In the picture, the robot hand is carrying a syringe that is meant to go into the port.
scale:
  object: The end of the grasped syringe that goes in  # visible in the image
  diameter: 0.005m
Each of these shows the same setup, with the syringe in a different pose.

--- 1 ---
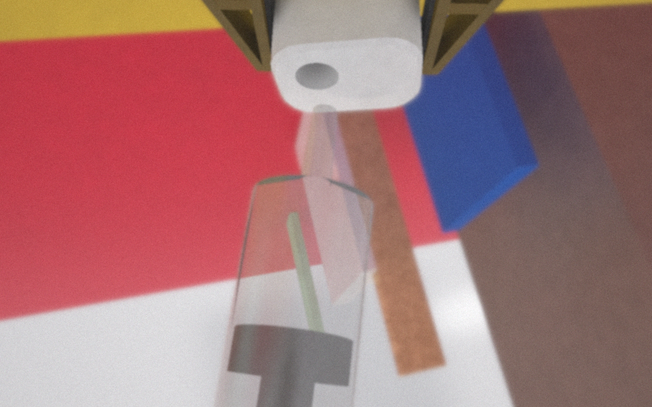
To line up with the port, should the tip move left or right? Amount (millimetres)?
left, 1.5 mm
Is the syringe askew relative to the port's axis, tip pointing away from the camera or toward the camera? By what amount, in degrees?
toward, 0.7 degrees
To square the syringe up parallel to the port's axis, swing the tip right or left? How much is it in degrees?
left, 5.8 degrees
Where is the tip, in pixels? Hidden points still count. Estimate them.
x=325, y=111
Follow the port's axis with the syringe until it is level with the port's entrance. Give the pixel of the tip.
x=326, y=72
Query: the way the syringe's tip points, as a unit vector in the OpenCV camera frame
[0.12, -0.95, 0.30]

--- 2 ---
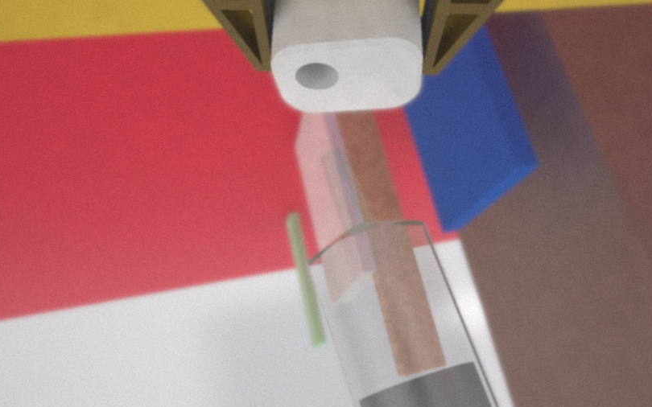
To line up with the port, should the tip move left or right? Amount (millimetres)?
left, 2.8 mm
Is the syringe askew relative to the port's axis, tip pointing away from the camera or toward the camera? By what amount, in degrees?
toward, 1.6 degrees
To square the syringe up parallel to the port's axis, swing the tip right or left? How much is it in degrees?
right, 19.5 degrees
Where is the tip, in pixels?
x=332, y=155
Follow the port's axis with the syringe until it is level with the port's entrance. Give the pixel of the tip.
x=333, y=72
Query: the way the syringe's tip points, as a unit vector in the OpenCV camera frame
[-0.32, -0.91, 0.27]

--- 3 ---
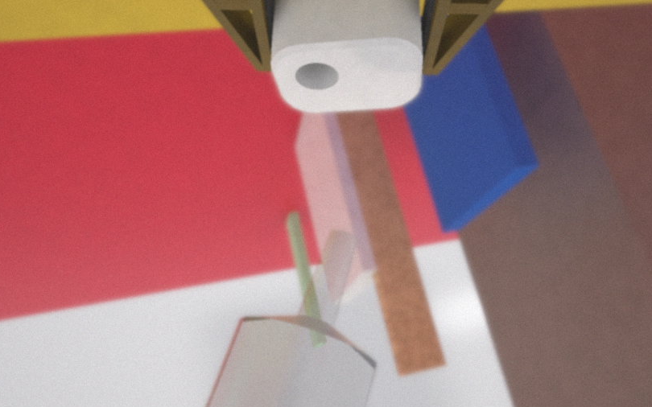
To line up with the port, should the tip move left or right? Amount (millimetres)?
left, 4.5 mm
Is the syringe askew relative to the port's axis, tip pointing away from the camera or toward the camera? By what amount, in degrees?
away, 5.7 degrees
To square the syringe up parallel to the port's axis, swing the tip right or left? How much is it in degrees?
left, 16.6 degrees
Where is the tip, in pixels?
x=343, y=236
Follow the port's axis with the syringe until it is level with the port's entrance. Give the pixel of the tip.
x=344, y=56
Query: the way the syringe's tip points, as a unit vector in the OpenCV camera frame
[0.30, -0.87, 0.39]

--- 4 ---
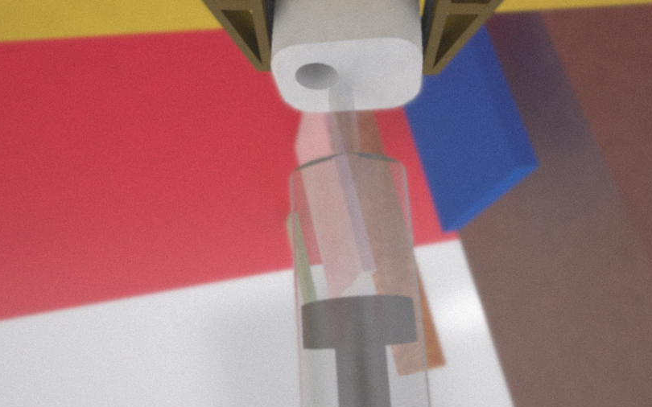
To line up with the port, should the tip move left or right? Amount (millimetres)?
left, 4.0 mm
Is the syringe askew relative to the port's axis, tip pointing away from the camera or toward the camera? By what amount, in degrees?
toward, 2.6 degrees
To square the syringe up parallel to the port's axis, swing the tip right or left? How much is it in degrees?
right, 4.5 degrees
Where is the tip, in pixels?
x=340, y=90
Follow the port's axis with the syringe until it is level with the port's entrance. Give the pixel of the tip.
x=340, y=78
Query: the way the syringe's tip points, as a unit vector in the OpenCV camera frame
[-0.06, -0.96, 0.27]
